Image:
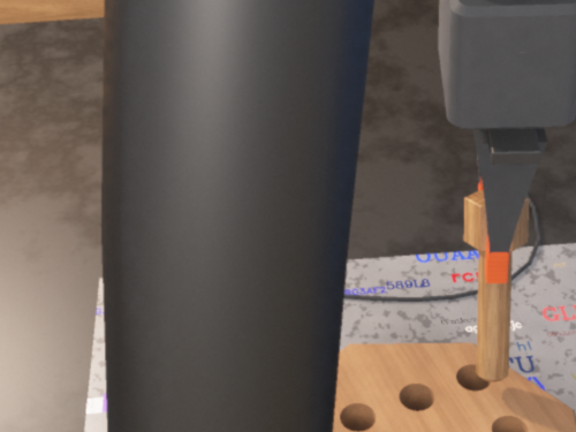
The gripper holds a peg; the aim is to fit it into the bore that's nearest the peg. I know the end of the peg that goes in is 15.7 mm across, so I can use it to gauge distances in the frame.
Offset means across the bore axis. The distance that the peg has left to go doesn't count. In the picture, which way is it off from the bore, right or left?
right
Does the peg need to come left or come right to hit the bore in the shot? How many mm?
Left, 9.0 mm
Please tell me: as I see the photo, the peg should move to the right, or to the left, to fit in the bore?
To the left
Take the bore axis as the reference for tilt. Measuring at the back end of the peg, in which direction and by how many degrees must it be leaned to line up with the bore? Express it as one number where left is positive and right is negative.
-5°
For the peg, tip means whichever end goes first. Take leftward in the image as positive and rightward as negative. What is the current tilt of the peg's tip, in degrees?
-5°
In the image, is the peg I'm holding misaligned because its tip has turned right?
Yes
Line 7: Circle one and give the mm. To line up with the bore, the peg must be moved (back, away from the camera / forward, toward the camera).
Back, away from the camera, 5.3 mm
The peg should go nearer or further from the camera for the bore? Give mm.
Further, 5.3 mm.
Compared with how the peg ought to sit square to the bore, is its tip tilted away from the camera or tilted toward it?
Toward it
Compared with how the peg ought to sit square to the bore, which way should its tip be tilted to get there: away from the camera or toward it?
Away from the camera
